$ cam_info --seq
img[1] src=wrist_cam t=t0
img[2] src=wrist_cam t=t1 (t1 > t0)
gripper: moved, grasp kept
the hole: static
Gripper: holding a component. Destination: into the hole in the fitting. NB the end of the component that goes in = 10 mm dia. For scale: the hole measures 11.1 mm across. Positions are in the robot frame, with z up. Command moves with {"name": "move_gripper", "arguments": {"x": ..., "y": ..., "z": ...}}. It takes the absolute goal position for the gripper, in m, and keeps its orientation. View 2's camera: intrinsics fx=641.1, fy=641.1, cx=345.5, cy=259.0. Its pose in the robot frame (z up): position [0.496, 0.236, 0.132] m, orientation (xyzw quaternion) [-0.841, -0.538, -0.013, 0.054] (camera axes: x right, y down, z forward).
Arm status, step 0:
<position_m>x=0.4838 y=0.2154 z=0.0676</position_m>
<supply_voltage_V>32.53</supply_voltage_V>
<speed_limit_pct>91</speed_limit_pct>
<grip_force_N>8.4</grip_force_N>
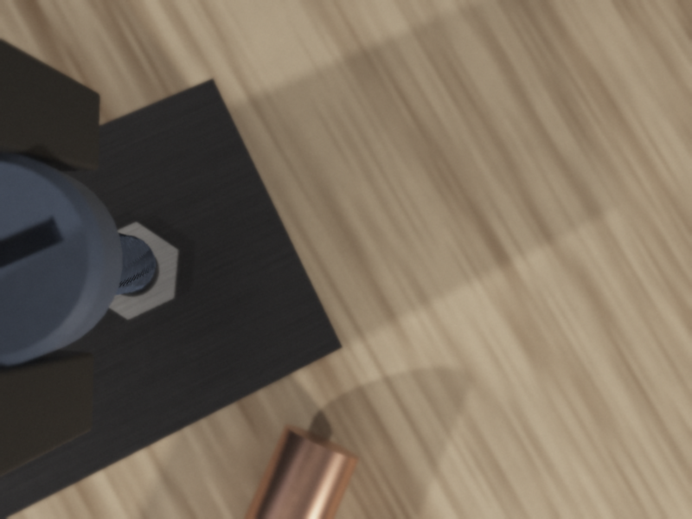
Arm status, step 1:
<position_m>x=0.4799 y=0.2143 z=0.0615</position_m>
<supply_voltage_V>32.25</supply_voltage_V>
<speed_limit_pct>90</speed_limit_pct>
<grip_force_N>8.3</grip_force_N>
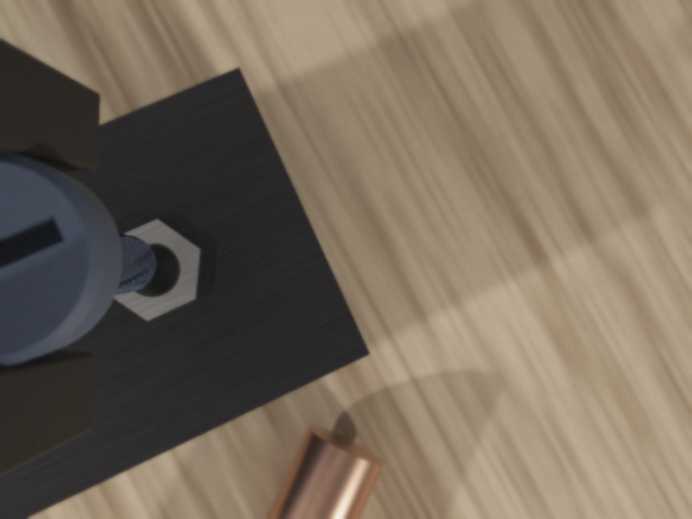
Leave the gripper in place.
{"name": "move_gripper", "arguments": {"x": 0.4799, "y": 0.2143, "z": 0.0615}}

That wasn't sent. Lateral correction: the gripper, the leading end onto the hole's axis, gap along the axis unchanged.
{"name": "move_gripper", "arguments": {"x": 0.4812, "y": 0.2143, "z": 0.0614}}

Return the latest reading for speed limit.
90%
